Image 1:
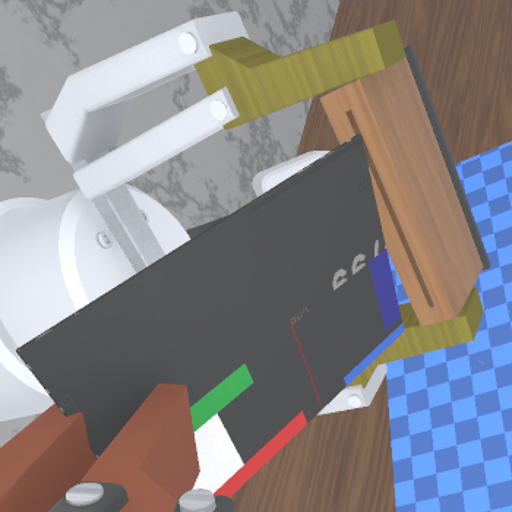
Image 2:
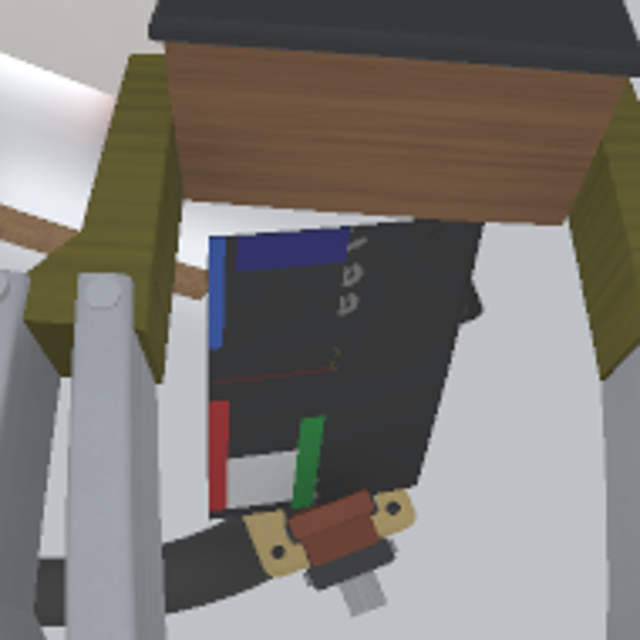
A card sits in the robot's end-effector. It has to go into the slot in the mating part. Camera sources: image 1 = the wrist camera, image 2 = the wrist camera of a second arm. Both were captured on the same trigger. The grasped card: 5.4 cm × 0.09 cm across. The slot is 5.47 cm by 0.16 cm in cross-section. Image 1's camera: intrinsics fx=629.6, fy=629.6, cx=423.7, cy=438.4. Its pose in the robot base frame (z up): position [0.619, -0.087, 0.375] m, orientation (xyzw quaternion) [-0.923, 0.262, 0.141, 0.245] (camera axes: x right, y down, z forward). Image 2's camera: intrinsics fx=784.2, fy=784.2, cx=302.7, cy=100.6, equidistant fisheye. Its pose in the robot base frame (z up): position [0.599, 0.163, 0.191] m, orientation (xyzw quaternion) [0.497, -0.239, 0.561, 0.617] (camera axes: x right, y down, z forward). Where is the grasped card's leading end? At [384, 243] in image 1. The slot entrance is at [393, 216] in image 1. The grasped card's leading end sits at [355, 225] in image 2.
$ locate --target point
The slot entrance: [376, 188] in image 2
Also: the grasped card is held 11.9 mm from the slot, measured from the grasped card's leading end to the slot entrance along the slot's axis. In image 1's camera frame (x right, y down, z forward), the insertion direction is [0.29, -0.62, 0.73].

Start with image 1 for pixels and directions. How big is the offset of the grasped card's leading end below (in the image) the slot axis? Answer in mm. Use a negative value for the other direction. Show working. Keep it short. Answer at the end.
Leading end at [384, 243], slot at [393, 216]
Gap along the axis ≈ 11.9 mm
Pushed straight in, it lands at [399, 226]
Its miss has a component of 8.7 px down in the image
Scale that way ≈ 3.69 px/mm
Offset = 8.7 / 3.69 = 2.4 mm
So: +2.4
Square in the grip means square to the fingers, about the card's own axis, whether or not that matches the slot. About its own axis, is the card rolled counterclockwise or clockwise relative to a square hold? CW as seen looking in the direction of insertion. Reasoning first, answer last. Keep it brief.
Across its leading end, its midline runs from [361, 139] to [402, 326]
Square in the fingers, that would run from [384, 145] to [384, 319]
So it's rolled about 14° counterclockwise
So: Counterclockwise
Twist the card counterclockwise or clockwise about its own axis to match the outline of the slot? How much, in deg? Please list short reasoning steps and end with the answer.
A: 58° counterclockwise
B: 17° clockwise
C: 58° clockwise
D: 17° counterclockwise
Across its leading end, its midline runs from [361, 139] to [402, 326]
Matched to the slot, that would run from [338, 142] to [423, 329]
So it's rolled about 17° clockwise
So: D
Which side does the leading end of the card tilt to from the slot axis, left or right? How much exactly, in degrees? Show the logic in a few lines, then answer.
Leading end at [384, 243]
50 mm back along its center line: [244, 356]
If it were straight, that would be at [300, 342]
The difference has a component of 69.4 px left
At about 4.48 px/mm, that's 69.4 / 4.48 = 15.5 mm
Its rear end leans asin(15.5 / 50) = 18° that way, so its leading end points right
So: Right, 18°
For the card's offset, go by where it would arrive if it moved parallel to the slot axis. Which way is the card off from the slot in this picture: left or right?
right
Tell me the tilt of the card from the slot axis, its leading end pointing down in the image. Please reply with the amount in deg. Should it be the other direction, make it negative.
-9
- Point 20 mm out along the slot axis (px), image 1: [367, 246]
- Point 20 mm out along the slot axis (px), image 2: [365, 253]
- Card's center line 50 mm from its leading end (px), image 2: [329, 410]
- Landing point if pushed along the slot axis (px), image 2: [360, 185]
